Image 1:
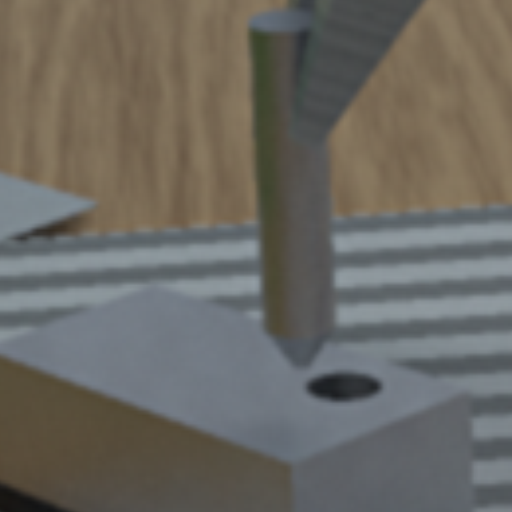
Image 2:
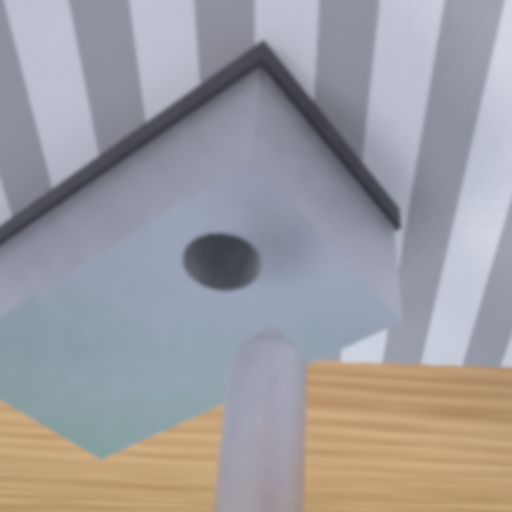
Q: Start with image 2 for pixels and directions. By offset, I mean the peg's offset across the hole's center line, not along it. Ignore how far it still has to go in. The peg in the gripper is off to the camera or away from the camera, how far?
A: Away from the camera, 6.9 mm.
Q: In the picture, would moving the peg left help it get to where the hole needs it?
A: Yes
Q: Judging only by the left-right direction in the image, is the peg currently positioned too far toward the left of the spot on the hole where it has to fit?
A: No
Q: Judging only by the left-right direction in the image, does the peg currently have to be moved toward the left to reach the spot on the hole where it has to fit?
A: Yes
